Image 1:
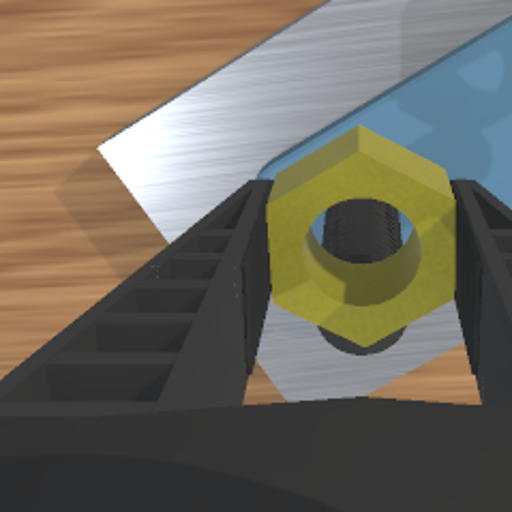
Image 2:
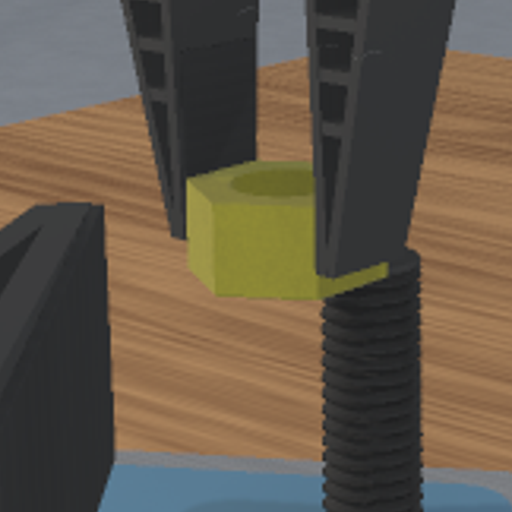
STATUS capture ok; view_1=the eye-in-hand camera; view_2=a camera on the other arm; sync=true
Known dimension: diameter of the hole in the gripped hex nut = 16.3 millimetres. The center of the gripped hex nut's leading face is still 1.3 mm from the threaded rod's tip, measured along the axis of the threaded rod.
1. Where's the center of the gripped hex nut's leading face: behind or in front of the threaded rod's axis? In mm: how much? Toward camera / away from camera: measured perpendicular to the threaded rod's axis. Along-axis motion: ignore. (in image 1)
18 mm in front
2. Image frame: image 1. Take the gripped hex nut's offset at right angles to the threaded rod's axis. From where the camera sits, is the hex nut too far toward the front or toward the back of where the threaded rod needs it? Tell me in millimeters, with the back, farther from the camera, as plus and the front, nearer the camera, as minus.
-18 mm
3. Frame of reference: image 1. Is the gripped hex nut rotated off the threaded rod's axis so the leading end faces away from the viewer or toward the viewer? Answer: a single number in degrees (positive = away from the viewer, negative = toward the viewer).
0
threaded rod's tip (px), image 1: (362,315)
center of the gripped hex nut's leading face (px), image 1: (362,215)
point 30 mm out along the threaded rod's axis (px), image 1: (362,434)
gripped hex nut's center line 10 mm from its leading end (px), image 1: (362,242)
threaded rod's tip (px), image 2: (370,255)
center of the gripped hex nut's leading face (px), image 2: (286,273)
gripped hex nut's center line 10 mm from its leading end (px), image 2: (285,206)
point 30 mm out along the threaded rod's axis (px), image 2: (368,61)
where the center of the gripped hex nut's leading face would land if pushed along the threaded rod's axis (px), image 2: (286,281)
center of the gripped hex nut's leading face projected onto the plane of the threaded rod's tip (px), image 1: (362,212)
